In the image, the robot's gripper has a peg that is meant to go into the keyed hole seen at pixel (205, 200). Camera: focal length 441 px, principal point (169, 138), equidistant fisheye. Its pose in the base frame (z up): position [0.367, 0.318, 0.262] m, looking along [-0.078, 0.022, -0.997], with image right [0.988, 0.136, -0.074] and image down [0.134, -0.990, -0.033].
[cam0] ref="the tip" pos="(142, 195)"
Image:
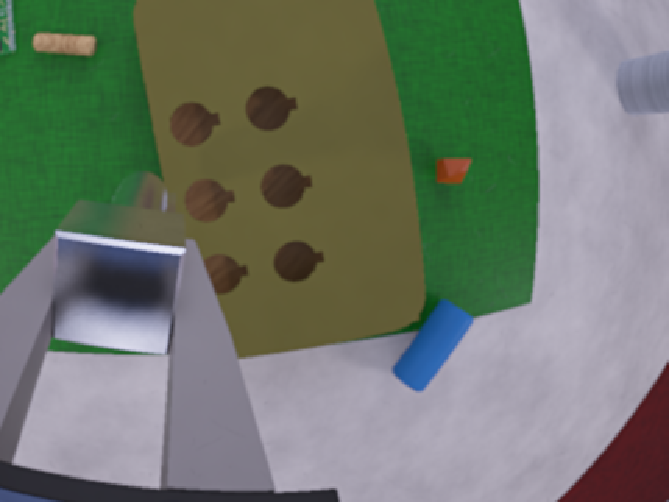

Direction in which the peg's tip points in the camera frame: [0.02, -0.15, 0.99]
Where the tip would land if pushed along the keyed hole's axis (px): (159, 187)

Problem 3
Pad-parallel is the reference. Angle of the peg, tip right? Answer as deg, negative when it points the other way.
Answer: 0

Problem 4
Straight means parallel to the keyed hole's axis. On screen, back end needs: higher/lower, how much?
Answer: Higher, 9°

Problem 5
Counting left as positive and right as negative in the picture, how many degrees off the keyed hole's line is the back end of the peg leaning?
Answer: -11°

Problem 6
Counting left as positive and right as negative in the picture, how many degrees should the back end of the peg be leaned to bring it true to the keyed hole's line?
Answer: 11°

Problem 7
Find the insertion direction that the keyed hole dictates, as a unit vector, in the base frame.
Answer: [0.12, 0.04, -0.99]

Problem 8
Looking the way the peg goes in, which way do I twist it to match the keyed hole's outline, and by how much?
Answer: Counterclockwise, 19°

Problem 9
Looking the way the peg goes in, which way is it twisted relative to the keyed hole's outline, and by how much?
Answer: Clockwise, 19°

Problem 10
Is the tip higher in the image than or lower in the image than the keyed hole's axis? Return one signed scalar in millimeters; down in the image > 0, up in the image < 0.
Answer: -6.6

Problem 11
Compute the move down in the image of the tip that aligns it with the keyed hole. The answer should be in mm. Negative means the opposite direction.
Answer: 6.6

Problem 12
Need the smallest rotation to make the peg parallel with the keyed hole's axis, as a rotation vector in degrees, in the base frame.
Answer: [-7, -12, -1]

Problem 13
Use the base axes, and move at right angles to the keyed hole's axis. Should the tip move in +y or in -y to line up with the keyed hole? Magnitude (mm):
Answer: -y, 3.3 mm

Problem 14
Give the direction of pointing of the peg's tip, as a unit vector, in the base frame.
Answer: [-0.08, 0.17, -0.98]
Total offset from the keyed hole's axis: 25.8 mm
